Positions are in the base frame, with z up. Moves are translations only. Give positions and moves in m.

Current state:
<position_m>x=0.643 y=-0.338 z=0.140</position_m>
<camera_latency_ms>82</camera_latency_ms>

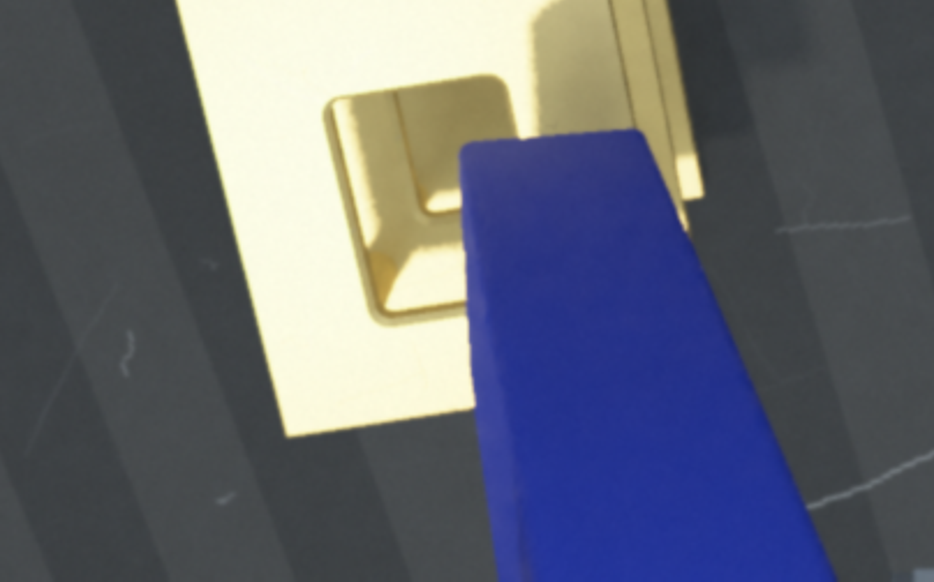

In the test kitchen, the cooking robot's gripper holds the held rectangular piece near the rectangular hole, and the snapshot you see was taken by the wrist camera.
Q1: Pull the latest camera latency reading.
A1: 82 ms
